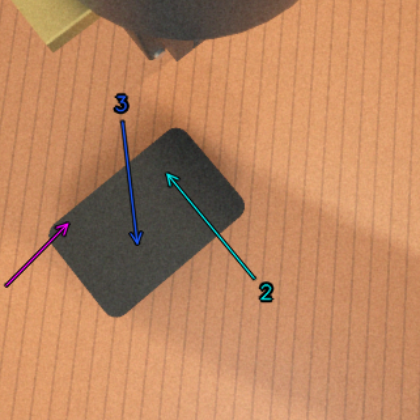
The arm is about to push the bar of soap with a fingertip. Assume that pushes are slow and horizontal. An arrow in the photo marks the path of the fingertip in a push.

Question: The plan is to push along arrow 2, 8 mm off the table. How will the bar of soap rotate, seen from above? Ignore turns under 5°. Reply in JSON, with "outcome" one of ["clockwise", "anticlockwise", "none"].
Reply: {"outcome": "anticlockwise"}
